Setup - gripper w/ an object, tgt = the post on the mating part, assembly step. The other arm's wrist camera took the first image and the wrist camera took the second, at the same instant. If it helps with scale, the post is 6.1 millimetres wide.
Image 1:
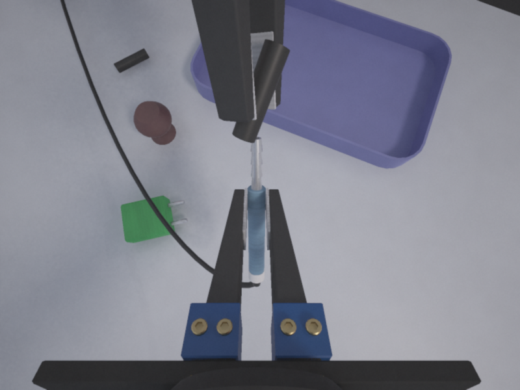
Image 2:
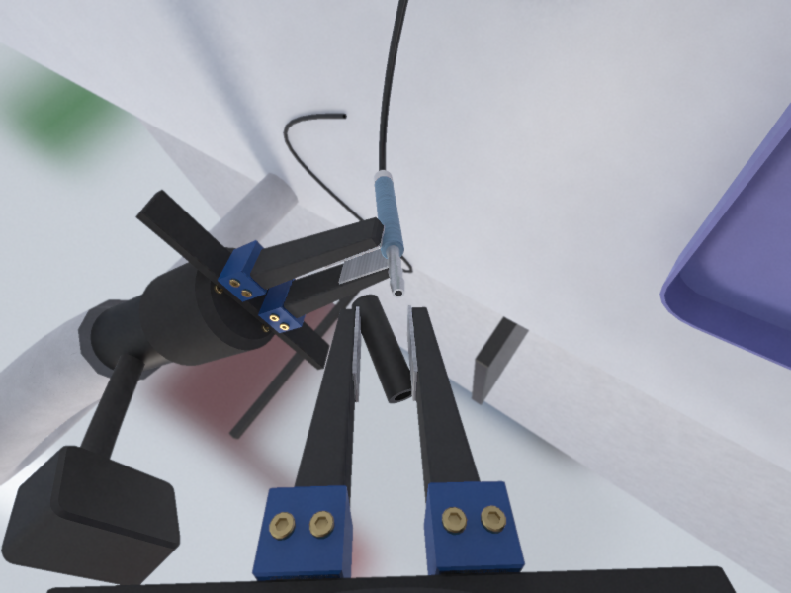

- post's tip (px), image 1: (256, 138)
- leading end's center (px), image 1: (243, 138)
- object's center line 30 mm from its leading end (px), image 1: (268, 68)
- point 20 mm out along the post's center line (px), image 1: (256, 94)
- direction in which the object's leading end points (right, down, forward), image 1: [-0.37, 0.86, 0.36]
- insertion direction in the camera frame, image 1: [0.00, 0.86, 0.51]
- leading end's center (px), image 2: (364, 302)
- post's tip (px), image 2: (398, 293)
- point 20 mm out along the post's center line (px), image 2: (403, 331)
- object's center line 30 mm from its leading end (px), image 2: (393, 372)
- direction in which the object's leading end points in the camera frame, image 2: [-0.36, -0.80, 0.48]
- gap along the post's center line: 0.0035 m
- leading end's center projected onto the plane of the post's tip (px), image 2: (364, 296)
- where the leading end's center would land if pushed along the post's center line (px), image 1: (243, 146)
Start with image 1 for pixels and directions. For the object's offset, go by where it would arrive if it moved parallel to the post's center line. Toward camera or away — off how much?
11.6 mm toward the camera.
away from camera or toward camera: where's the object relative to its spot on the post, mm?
toward camera, 11.6 mm
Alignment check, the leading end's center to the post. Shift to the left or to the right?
right
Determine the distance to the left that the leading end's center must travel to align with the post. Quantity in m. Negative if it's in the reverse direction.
-0.0062
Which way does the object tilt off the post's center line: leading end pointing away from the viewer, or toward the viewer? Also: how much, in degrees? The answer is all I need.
toward, 7 degrees
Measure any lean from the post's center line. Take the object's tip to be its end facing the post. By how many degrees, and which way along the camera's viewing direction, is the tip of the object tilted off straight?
7° toward the camera
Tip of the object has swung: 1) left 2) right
1
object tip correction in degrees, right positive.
22
